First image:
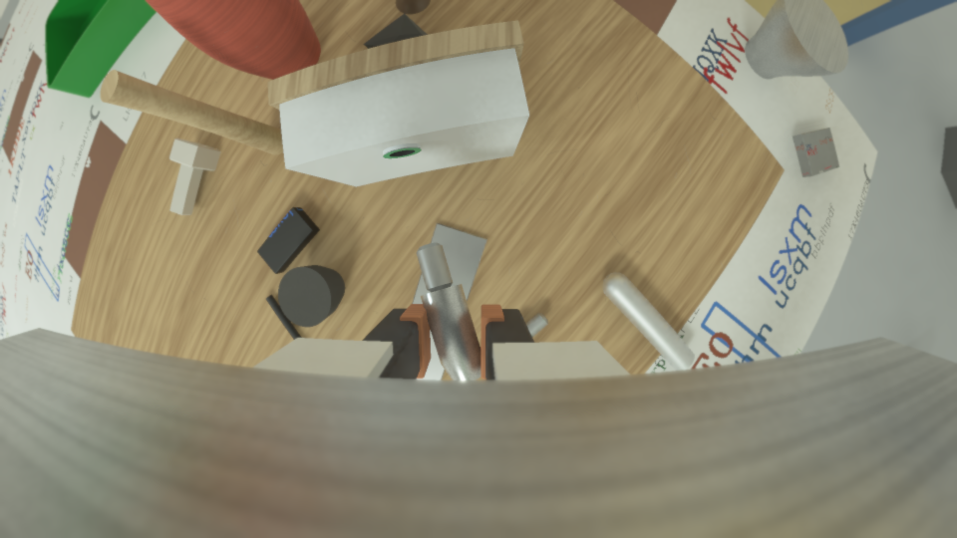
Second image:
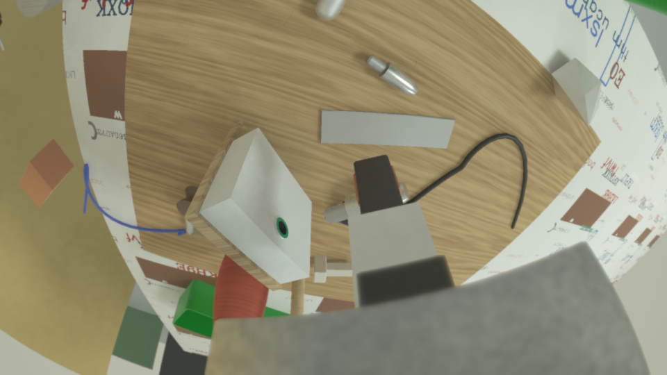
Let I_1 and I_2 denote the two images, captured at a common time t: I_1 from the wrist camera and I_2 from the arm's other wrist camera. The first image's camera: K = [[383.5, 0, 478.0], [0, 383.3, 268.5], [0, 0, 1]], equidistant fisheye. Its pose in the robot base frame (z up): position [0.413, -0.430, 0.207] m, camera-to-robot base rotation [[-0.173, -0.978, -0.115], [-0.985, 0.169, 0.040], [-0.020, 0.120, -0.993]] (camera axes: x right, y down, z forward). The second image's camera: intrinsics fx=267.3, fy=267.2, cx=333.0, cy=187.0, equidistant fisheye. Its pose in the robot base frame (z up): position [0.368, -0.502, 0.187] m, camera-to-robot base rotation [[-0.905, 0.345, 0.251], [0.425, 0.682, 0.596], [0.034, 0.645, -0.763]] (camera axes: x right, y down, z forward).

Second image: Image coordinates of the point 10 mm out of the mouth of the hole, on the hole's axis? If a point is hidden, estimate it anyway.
[297, 222]
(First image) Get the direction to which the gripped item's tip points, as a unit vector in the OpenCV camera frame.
[-0.28, -0.96, 0.04]
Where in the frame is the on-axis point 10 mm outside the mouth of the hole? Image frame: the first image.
[407, 182]
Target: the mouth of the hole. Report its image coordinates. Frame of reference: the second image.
[282, 227]
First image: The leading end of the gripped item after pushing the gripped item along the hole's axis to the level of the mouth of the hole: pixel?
[410, 145]
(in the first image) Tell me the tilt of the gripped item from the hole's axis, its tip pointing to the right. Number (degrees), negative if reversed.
-5
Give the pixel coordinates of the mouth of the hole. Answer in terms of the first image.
[402, 153]
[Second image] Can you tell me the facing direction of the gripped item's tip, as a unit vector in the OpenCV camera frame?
[-0.84, 0.32, 0.43]
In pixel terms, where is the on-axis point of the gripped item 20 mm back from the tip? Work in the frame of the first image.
[446, 309]
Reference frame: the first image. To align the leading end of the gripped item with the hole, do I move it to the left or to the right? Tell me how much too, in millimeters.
3.1 mm left
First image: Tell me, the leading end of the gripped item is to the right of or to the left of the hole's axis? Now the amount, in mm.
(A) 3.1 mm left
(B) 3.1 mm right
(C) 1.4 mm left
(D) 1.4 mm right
B
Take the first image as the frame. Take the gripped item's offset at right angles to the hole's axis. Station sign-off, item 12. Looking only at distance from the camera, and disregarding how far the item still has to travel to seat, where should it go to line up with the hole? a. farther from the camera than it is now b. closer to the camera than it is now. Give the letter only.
a
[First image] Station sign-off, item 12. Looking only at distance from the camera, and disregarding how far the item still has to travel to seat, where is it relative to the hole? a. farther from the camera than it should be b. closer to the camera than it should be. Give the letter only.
b
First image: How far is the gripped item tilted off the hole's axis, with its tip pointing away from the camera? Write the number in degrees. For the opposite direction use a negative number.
10
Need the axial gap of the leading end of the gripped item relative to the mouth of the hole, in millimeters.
31.1
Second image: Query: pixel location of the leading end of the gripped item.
[327, 216]
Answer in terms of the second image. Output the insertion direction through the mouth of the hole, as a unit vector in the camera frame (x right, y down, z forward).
[-0.90, 0.34, 0.25]
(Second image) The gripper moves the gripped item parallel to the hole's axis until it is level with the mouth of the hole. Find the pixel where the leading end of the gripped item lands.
[276, 234]
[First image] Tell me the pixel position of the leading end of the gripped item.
[428, 245]
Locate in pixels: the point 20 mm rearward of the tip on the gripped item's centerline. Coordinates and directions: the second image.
[362, 205]
